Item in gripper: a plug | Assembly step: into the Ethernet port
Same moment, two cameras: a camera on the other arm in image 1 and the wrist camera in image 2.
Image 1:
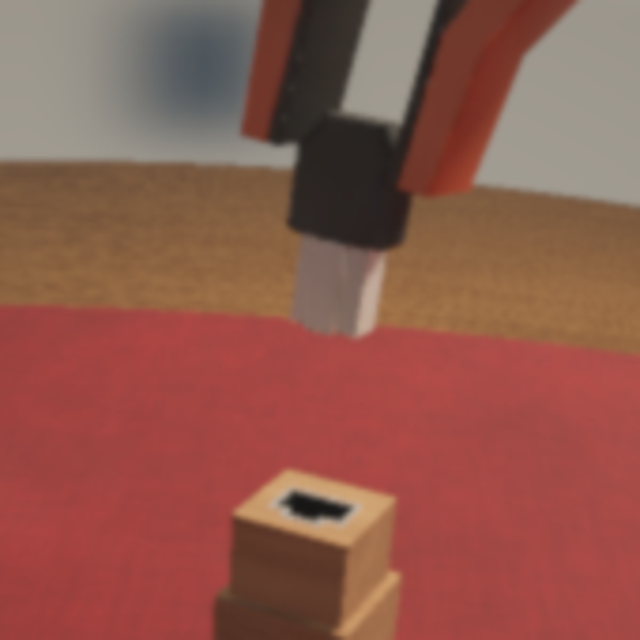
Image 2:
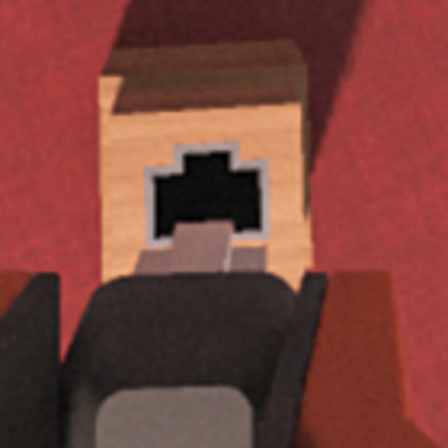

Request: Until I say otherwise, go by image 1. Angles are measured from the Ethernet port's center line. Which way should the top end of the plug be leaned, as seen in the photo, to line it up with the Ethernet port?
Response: Left
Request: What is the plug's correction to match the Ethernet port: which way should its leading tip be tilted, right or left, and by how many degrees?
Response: Right, 4 degrees
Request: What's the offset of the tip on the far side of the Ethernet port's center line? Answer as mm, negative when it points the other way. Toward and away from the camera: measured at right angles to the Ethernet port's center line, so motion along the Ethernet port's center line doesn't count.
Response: -1
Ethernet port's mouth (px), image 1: (315, 505)
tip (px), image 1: (331, 325)
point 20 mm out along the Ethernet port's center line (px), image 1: (323, 398)
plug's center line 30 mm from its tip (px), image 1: (359, 143)
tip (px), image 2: (204, 283)
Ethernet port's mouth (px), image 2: (207, 203)
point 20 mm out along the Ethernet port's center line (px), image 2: (210, 249)
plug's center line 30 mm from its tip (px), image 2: (178, 415)
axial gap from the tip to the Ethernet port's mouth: 33 mm
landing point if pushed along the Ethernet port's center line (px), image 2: (201, 199)
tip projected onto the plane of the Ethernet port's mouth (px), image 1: (318, 507)
